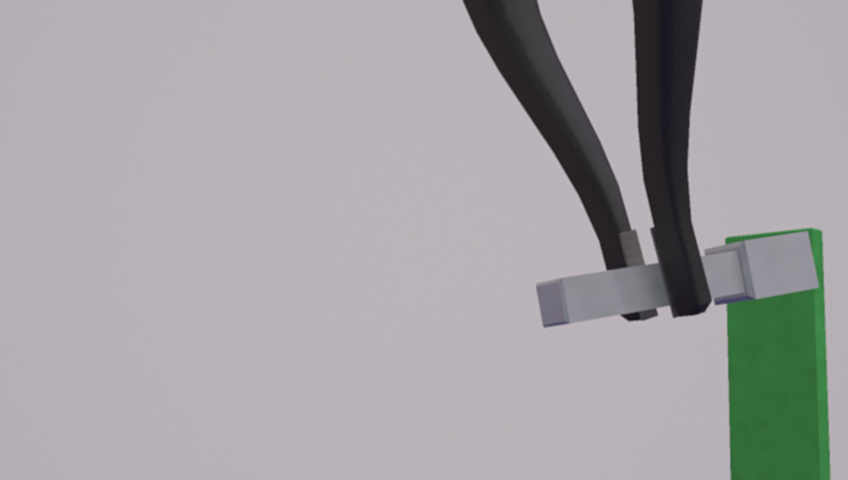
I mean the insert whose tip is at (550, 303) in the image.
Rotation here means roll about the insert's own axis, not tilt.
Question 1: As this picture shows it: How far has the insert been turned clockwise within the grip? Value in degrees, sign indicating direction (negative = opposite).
-2

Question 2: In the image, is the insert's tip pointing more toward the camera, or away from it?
toward

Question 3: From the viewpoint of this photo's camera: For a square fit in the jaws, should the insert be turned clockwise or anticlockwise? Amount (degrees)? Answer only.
2° clockwise
